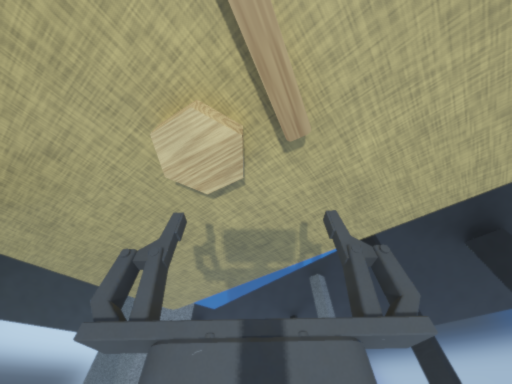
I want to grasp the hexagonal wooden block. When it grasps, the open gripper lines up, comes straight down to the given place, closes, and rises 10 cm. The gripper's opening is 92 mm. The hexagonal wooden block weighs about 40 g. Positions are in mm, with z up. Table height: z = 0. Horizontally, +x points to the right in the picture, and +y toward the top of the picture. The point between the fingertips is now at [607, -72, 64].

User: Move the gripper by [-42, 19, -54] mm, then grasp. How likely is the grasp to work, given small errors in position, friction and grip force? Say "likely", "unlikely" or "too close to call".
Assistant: likely
